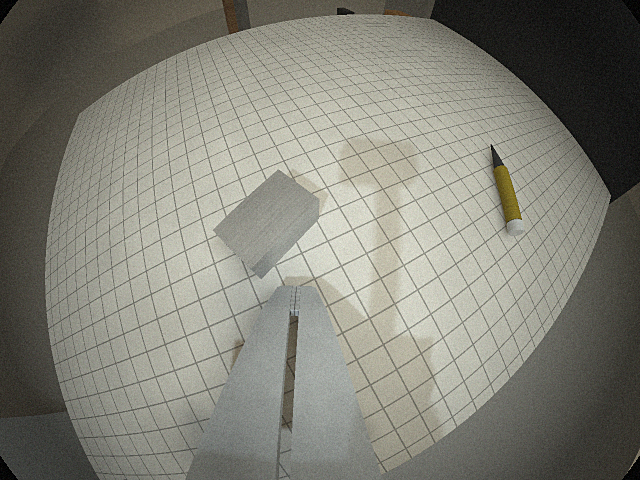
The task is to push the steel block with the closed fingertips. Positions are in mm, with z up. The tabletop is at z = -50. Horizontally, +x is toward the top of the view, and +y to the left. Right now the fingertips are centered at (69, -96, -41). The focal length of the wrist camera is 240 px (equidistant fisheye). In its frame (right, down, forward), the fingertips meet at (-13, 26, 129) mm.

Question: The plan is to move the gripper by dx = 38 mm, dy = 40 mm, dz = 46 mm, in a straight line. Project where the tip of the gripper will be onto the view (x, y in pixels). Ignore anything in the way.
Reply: (208, 183)

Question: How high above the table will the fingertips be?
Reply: 55 mm

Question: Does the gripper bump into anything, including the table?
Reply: Yes.

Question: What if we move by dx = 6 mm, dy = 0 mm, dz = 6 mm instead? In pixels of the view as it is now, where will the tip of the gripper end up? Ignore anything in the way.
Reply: (296, 274)

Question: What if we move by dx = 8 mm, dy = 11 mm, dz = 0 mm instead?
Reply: (276, 273)
